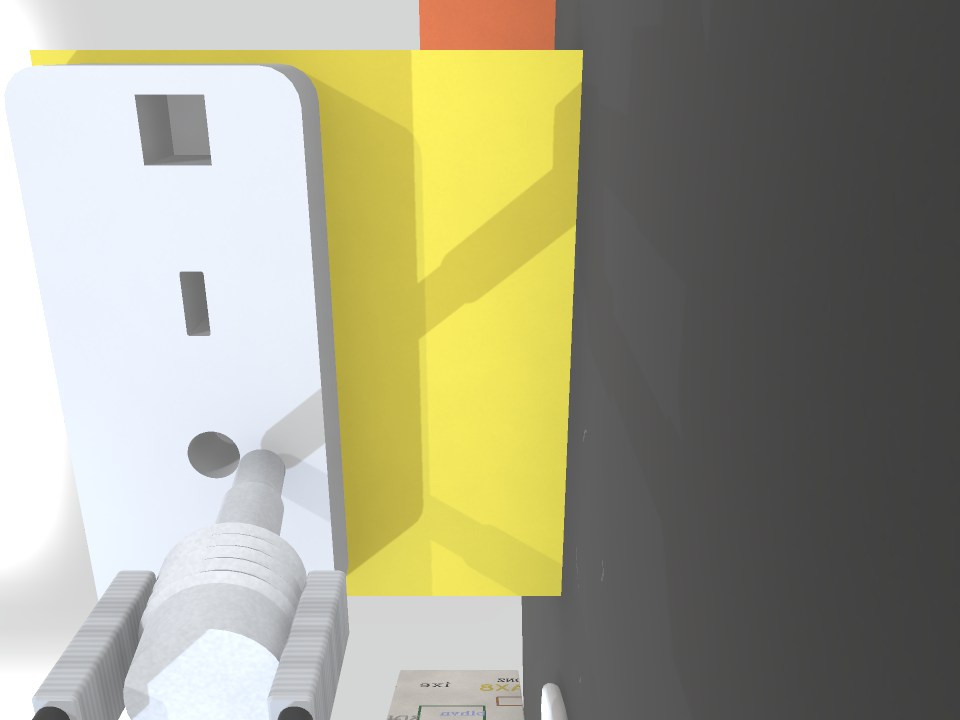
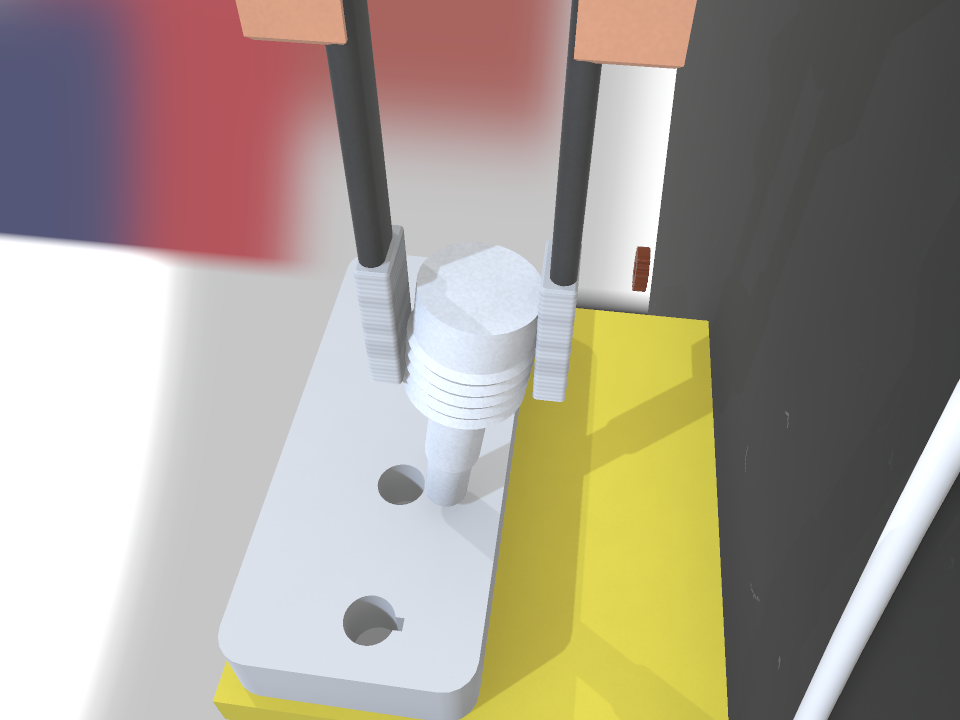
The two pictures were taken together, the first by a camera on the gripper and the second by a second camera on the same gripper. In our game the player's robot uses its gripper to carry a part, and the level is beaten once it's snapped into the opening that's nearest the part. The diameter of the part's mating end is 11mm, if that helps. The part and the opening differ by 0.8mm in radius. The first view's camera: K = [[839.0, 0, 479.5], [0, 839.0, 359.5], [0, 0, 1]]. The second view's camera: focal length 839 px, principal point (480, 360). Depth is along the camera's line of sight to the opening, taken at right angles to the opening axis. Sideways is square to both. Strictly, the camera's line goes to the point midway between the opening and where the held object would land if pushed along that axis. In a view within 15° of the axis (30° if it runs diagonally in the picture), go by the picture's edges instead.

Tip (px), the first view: (261, 469)
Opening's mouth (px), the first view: (213, 455)
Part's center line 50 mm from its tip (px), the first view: (231, 597)
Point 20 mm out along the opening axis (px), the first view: (186, 496)
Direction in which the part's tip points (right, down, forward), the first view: [-0.13, -0.35, 0.93]
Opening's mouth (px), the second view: (401, 484)
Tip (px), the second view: (445, 488)
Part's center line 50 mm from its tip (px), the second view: (466, 367)
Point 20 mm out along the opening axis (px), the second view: (395, 440)
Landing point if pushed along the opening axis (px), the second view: (445, 496)
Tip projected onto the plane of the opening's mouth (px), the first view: (265, 462)
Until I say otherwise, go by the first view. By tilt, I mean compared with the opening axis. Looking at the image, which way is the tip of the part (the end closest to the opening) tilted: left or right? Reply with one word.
left
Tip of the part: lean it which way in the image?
Right
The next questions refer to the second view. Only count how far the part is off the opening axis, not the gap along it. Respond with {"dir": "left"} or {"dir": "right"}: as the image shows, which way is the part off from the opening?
{"dir": "right"}
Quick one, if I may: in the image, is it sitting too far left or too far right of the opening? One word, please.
right
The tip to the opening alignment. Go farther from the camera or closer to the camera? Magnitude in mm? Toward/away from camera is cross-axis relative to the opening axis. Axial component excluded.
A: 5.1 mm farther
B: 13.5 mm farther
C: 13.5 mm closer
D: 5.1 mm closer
A
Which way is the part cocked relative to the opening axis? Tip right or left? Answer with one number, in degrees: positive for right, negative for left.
-7.1
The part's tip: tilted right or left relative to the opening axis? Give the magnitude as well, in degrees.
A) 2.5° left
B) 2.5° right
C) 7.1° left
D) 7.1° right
C
